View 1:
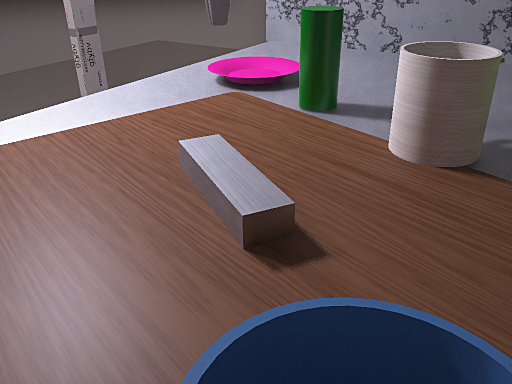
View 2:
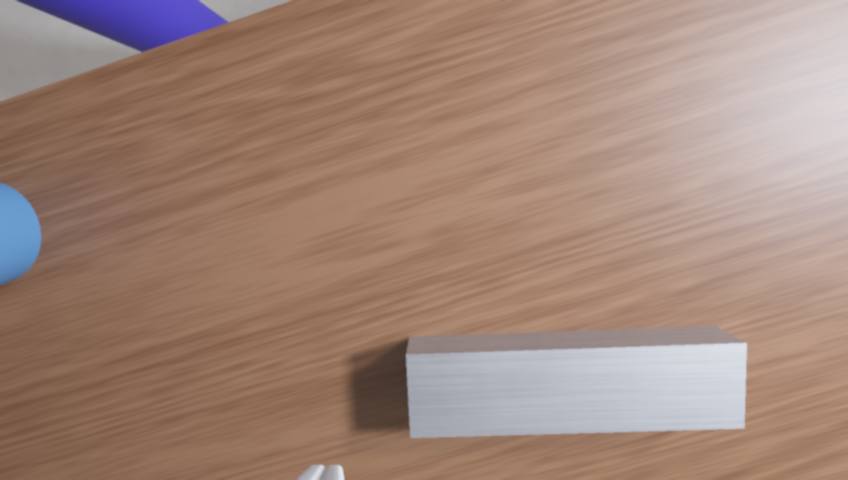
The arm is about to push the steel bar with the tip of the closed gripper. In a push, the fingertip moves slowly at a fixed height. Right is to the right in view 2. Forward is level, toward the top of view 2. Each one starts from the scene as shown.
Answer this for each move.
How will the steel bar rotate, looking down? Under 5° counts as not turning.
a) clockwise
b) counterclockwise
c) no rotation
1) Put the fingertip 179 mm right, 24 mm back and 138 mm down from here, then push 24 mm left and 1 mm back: c
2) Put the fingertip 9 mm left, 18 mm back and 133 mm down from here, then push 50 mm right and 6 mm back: c
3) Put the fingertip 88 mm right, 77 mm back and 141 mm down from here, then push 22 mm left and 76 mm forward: a
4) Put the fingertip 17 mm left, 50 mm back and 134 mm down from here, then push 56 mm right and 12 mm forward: c
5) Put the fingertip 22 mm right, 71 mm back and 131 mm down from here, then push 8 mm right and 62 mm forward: a
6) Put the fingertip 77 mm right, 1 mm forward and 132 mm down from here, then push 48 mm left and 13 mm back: c
